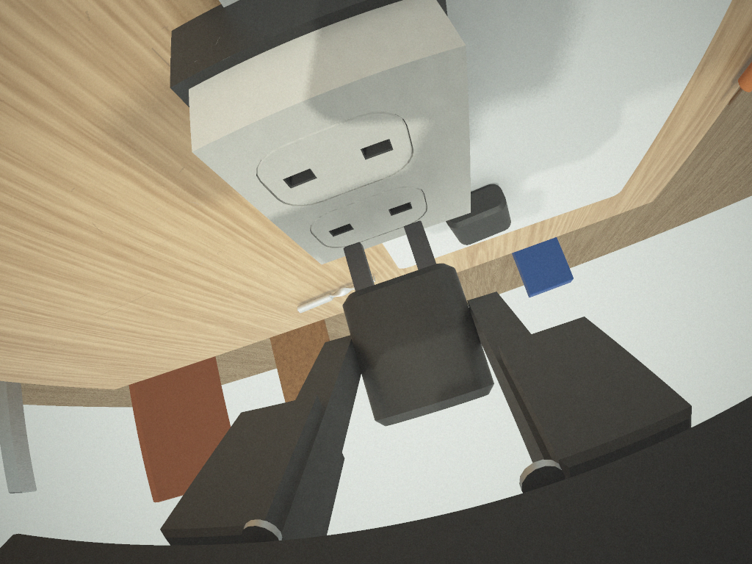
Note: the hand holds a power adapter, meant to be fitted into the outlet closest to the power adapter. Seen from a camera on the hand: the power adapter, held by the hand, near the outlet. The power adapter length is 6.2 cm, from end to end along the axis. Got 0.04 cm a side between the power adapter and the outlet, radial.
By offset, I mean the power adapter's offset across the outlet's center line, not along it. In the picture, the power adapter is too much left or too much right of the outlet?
Too much right

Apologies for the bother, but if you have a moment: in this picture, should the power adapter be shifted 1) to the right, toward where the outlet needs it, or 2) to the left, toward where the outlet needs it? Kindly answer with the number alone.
2
